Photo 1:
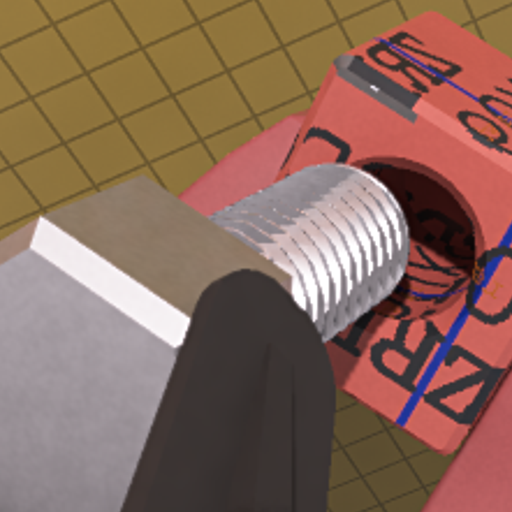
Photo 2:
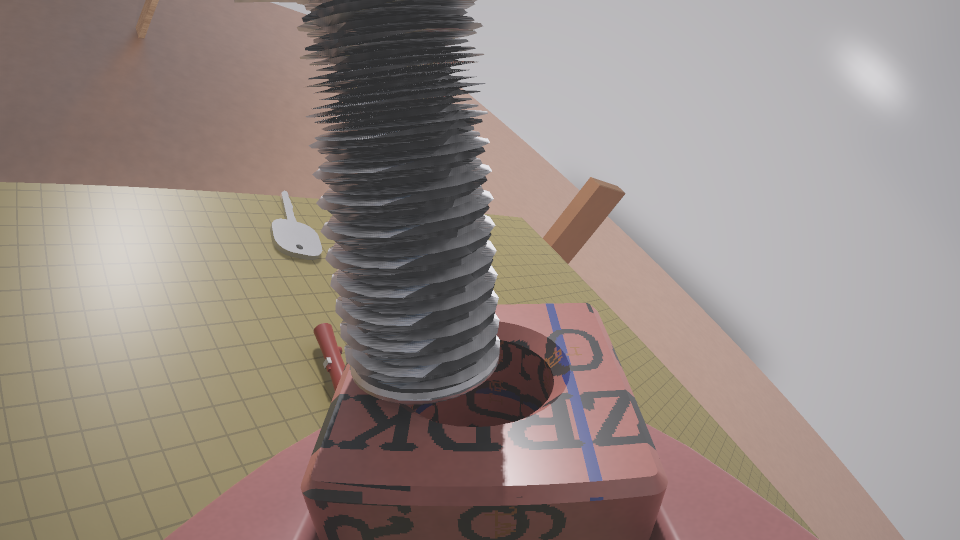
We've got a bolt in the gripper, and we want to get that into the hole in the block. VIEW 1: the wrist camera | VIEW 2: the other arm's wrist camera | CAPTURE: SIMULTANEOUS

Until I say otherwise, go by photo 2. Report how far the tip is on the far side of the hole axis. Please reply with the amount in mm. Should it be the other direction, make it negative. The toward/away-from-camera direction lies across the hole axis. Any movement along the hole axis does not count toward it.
-1.0

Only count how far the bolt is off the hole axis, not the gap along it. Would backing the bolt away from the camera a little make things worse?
No

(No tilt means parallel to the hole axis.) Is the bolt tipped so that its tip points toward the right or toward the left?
Its tip points toward the right.

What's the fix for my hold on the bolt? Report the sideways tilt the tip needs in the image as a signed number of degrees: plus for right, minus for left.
-3°

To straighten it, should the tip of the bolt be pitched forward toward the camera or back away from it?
The tip should be pitched back away from the camera.

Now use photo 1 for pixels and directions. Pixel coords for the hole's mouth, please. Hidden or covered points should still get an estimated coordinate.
(394, 250)

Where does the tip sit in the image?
(341, 235)

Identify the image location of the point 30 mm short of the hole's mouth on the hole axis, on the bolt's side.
(301, 331)

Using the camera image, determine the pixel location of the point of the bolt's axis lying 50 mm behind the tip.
(140, 358)

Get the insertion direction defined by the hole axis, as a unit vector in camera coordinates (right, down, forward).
[0.30, -0.35, 0.89]

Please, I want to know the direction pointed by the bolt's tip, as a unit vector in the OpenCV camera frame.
[0.33, -0.30, 0.90]

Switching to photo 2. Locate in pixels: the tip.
(424, 362)

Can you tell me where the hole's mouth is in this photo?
(476, 365)

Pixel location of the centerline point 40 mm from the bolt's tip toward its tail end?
(390, 33)

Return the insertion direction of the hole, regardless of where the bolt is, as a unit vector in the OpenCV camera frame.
[0.01, 0.92, 0.39]

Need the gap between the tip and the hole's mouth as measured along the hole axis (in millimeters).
1.6 mm

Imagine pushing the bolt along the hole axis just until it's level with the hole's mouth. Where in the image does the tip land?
(425, 372)

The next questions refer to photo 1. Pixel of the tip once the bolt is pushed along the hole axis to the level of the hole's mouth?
(346, 232)

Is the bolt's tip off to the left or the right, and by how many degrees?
The right, 2°

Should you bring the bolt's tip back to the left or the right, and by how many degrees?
The left, 2°

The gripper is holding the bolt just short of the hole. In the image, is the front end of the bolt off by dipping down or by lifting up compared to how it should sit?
down

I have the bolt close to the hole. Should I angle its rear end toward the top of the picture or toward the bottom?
Bottom
